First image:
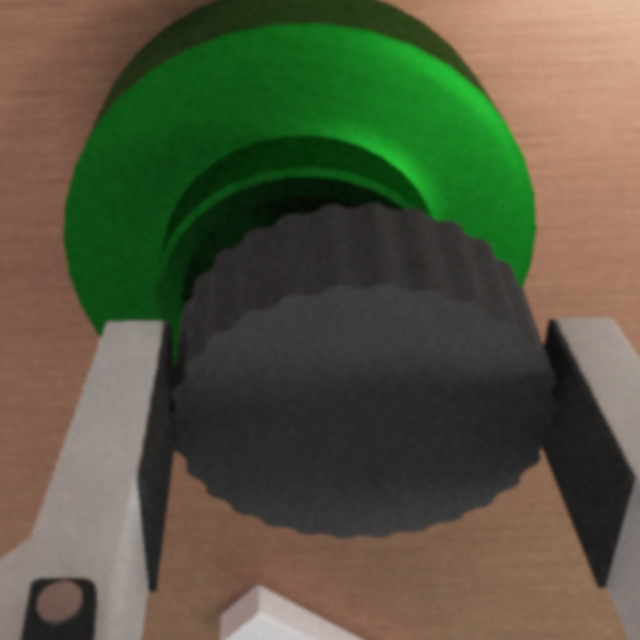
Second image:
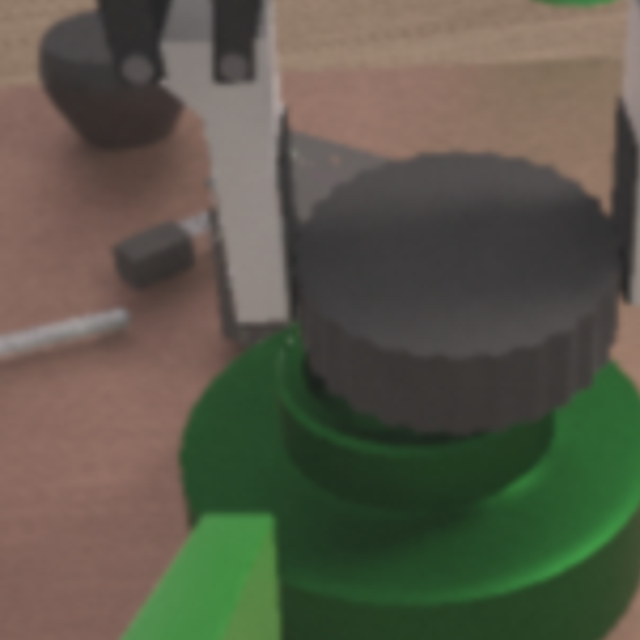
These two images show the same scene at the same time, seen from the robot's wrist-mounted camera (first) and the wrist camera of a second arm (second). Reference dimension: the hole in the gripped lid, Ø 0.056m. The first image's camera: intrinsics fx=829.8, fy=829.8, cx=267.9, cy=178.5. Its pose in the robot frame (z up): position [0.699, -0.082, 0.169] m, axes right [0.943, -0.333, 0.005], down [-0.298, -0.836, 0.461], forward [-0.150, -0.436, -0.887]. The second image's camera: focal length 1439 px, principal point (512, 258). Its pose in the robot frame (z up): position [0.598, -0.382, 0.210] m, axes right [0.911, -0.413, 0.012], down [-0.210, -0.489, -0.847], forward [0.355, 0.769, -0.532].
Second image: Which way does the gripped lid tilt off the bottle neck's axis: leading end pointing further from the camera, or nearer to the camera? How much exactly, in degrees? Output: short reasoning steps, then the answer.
Leading end at (460, 319)
10 mm back along its center line: (459, 279)
If it were straight, that would be at (459, 275)
The difference has a component of 3.8 px nearer to the camera
At about 2.92 px/mm, that's 3.8 / 2.92 = 1.3 mm
Its tail end leans asin(1.3 / 10) = 7° that way, so its leading end points further from the camera
=> 7° further

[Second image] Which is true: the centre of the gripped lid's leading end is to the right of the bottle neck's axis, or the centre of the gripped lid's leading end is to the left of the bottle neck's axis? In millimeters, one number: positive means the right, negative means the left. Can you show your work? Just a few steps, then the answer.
Leading end at (460, 319), bottle neck at (417, 360)
Gap along the axis ≈ 10.0 mm
Pushed straight on, it lands at (460, 362)
Its miss has a component of 42.8 px to the right
Scale that way ≈ 5.16 px/mm
Offset = 42.8 / 5.16 = 8.3 mm
=> 8.3
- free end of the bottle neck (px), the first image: (303, 302)
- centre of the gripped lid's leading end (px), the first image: (353, 342)
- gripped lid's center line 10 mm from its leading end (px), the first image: (357, 387)
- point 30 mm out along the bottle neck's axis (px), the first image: (311, 420)
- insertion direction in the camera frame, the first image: [0.00, -0.46, 0.89]
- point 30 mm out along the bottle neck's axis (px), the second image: (413, 227)
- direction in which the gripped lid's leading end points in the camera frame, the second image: [-0.01, 0.77, 0.64]
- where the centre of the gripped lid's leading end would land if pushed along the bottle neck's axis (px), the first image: (347, 307)

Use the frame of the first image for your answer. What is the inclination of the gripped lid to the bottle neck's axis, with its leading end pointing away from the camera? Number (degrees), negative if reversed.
-7
